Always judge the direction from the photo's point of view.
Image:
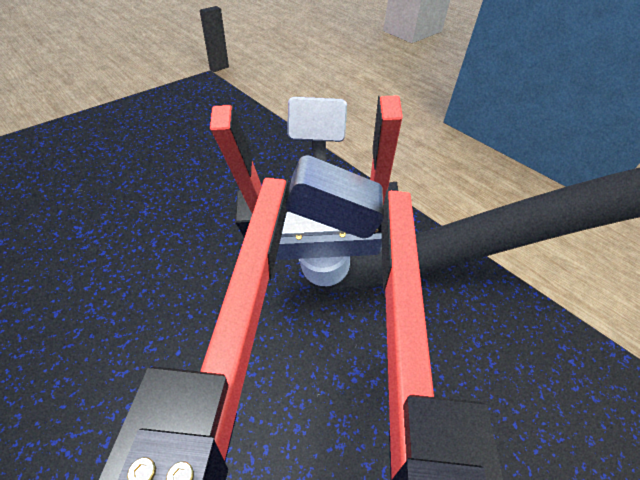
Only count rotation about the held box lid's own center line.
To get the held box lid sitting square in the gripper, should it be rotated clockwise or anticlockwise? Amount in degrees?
anticlockwise, 19°
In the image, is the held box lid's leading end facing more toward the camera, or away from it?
away
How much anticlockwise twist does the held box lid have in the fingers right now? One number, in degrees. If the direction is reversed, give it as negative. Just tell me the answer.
-19
